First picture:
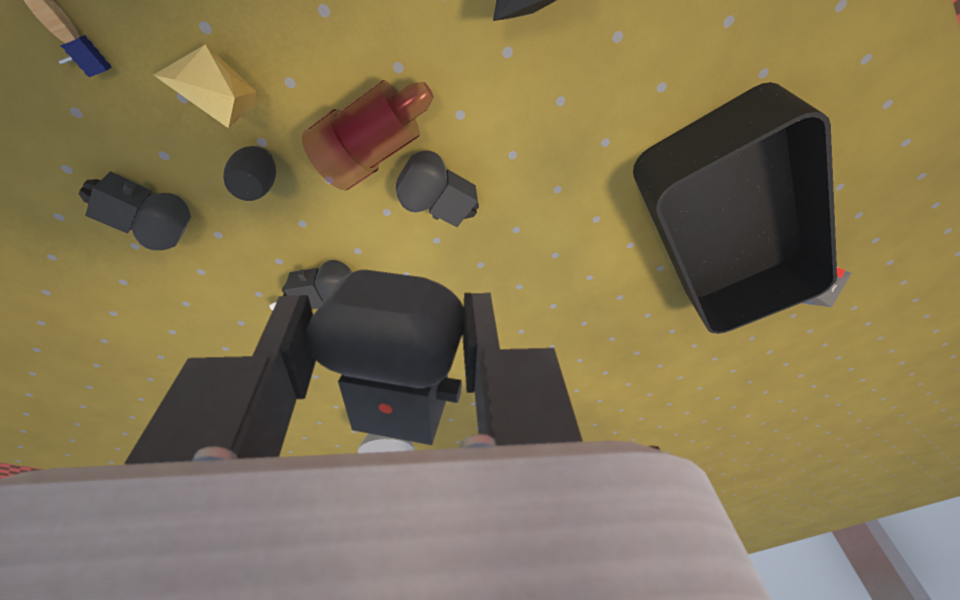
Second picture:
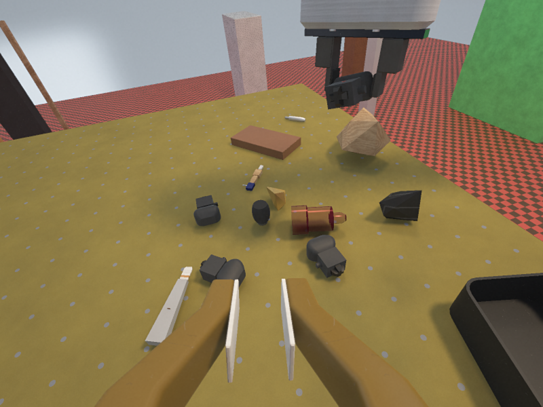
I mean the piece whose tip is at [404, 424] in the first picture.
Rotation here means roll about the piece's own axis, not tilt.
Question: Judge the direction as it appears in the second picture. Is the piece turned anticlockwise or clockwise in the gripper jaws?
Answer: anticlockwise
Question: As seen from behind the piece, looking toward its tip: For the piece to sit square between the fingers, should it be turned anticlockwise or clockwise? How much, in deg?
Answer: 15.9 deg anticlockwise
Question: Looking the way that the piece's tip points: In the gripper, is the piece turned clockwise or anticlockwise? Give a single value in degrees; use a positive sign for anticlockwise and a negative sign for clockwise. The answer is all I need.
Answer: -15.9
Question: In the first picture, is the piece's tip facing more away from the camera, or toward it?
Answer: away
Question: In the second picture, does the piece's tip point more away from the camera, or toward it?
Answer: toward
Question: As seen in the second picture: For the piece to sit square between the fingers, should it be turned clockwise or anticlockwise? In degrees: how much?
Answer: 15.9 deg clockwise
